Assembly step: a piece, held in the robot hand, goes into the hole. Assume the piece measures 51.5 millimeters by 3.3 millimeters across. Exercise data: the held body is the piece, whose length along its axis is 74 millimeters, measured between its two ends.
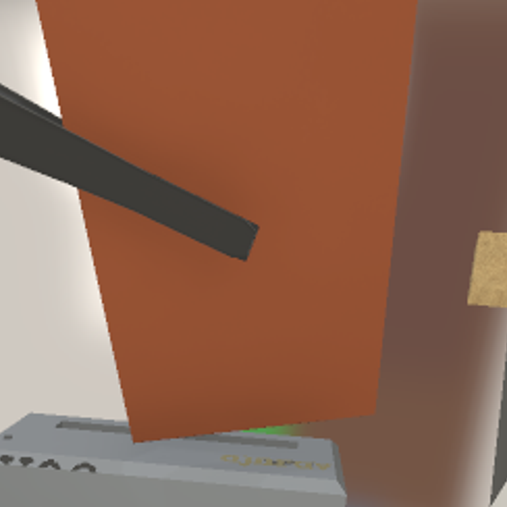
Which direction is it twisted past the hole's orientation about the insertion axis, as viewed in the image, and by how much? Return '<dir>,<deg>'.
counterclockwise,13
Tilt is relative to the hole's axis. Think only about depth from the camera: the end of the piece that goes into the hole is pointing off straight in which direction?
Away from the camera
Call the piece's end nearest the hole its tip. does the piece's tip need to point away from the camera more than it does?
no
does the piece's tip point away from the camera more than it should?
yes
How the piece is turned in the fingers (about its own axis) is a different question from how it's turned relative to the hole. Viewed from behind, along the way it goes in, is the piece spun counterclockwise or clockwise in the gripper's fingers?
counterclockwise
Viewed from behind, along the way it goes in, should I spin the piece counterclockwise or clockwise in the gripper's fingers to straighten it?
clockwise
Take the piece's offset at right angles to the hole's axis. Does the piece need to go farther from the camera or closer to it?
Farther from the camera, by 3 mm.
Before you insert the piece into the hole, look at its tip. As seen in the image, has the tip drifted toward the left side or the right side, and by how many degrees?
The right side, 7 degrees
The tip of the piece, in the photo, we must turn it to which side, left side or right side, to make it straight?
left
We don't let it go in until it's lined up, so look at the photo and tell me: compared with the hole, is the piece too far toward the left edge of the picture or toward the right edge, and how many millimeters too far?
Toward the right edge, 17 mm
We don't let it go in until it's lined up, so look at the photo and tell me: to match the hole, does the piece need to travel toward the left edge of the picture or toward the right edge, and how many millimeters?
Toward the left edge, 17 mm
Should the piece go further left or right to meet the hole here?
left
